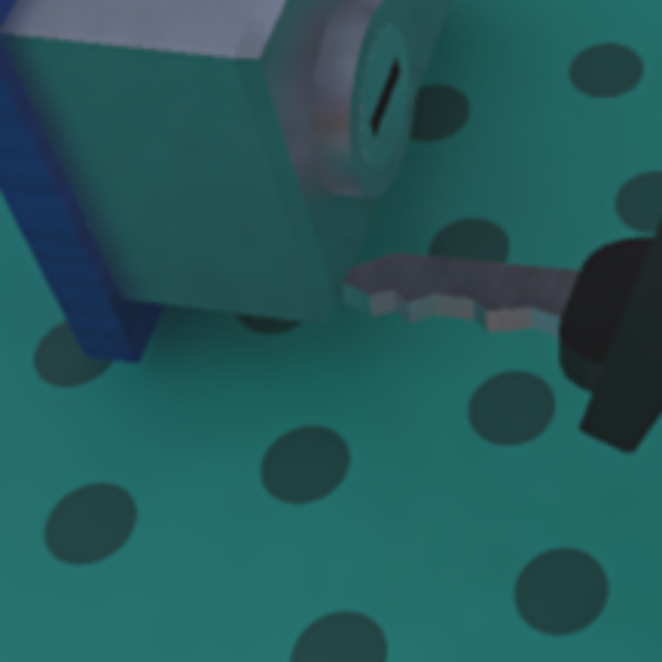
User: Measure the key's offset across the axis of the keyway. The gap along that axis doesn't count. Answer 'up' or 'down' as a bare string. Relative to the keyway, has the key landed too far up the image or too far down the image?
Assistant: down
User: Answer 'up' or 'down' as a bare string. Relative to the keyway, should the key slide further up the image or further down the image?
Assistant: up
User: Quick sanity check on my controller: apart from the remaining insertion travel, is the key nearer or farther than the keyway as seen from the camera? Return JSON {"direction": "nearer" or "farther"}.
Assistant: {"direction": "nearer"}
